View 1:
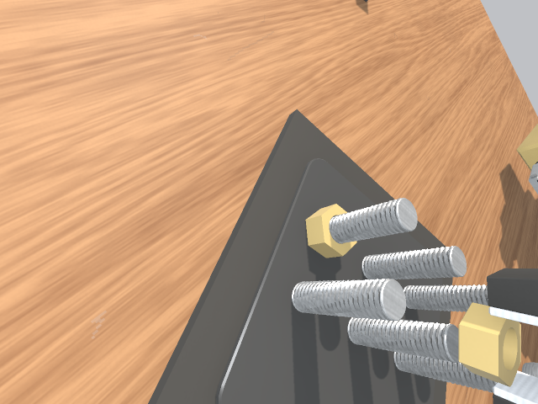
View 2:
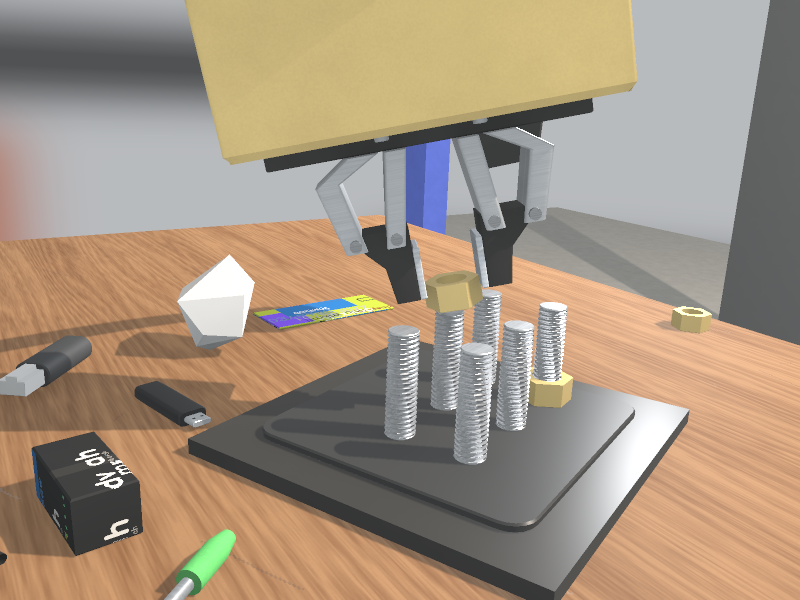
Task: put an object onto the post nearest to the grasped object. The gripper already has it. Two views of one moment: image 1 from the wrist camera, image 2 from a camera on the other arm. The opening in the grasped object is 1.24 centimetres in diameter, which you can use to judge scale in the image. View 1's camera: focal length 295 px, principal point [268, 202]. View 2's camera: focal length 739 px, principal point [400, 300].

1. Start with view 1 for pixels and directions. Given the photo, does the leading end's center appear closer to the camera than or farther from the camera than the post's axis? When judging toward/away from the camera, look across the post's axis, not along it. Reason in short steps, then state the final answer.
View 1: leading end at [471, 337], post at [455, 343]
View 2: leading end at [455, 303], post at [450, 309]
Let g be the gap along the axis, d the offset away from view 1's camera, and s the offset downward in view 1
s ≈ -2.5 mm
In view 1 it looks 4.7 mm out along the axis: 0.9 g + 0.44 d + 0.01 s = 4.7
In view 2 it looks 2.5 mm out along the axis: 0.96 g - 0.28 d + 0.06 s = 2.5
Solving: g = 3.7 mm, d = 3.2 mm
=> Farther
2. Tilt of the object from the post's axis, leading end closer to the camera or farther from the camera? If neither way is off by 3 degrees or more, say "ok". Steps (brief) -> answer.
If it were straight, the object would be seen about 66° from end-on
It's seen about 70° from end-on
Its tail end leans 70 - 66 = 4° farther from the camera, so its leading end points closer to the camera
=> Closer
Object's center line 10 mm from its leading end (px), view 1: [509, 348]
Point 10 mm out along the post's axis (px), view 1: [490, 348]
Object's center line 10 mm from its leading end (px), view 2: [451, 279]
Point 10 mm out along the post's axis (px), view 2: [451, 285]
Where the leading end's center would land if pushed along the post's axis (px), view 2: [454, 312]
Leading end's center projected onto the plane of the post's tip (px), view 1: [459, 335]
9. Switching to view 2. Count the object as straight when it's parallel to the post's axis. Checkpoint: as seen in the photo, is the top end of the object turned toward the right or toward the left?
left
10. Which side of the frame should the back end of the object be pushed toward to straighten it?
Right
